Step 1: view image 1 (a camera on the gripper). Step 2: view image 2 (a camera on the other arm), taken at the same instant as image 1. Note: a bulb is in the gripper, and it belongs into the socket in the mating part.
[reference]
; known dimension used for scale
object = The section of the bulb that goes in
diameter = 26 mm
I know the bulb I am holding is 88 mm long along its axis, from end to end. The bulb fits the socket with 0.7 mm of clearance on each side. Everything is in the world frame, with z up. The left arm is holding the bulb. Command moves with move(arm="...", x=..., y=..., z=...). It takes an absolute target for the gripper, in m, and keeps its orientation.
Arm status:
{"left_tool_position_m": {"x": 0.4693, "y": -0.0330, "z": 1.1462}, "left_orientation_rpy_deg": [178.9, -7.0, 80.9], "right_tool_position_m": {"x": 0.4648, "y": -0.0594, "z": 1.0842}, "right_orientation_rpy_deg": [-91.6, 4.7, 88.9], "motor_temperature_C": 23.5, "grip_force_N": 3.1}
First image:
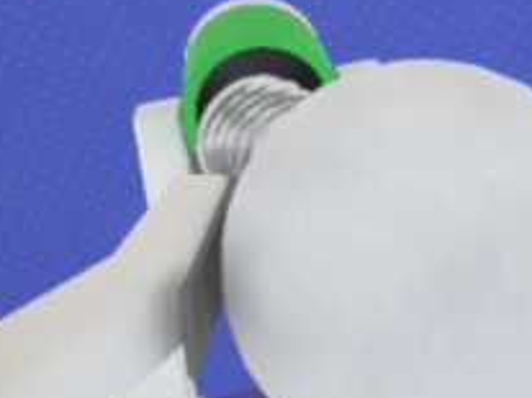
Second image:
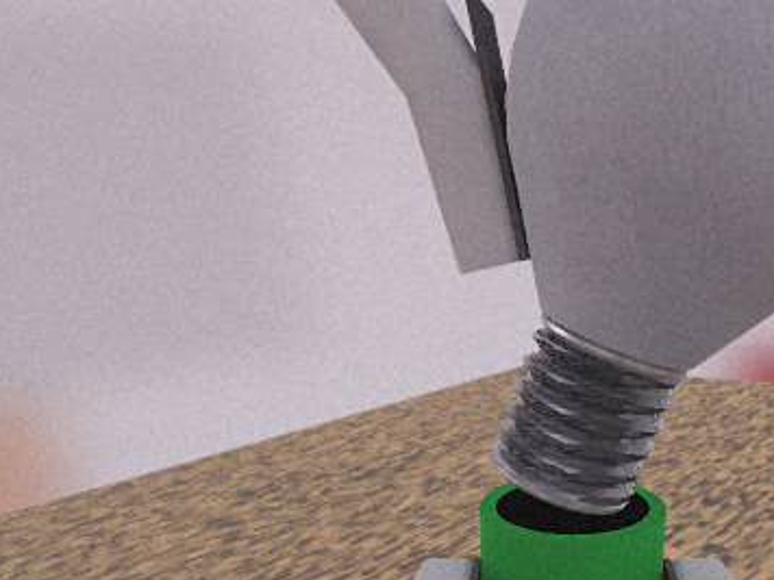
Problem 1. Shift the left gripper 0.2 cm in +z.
move(arm="left", x=0.4693, y=-0.0330, z=1.1482)
